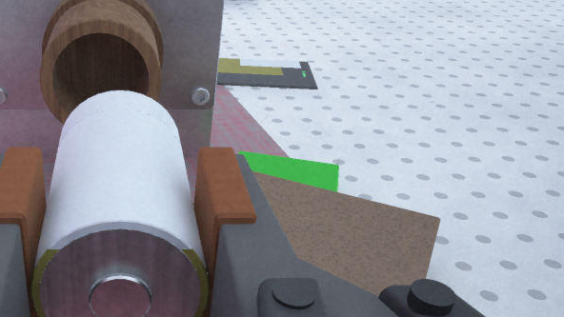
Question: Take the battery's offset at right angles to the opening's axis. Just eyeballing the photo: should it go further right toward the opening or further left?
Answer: It should go further left.
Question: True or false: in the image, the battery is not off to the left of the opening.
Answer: True
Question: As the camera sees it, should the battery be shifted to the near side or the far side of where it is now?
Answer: the far side
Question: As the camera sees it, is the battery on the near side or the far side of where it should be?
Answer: the near side
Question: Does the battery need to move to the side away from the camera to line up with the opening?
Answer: Yes
